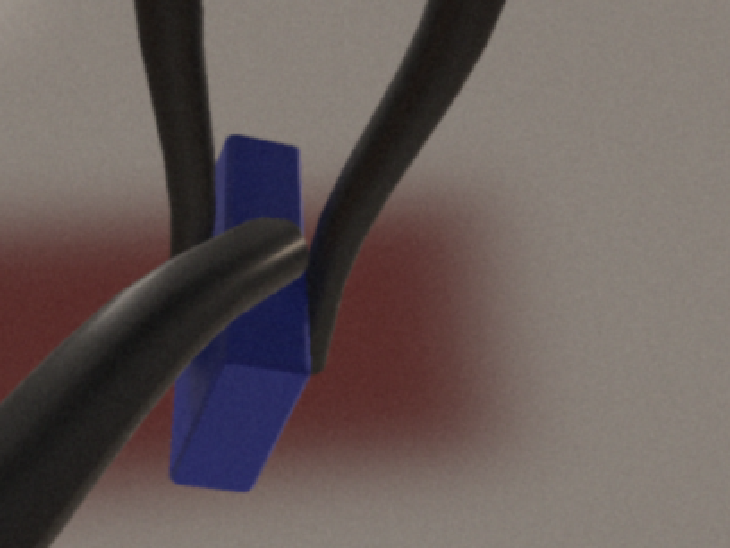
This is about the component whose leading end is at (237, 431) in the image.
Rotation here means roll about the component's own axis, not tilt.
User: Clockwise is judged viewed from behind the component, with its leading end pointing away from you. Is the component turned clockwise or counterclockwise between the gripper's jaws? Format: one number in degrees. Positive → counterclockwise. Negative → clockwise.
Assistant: 6

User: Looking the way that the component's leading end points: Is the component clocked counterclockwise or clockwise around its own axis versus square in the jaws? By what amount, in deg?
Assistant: counterclockwise, 6°

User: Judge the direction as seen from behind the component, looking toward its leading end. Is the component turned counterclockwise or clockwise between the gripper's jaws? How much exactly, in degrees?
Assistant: counterclockwise, 6°
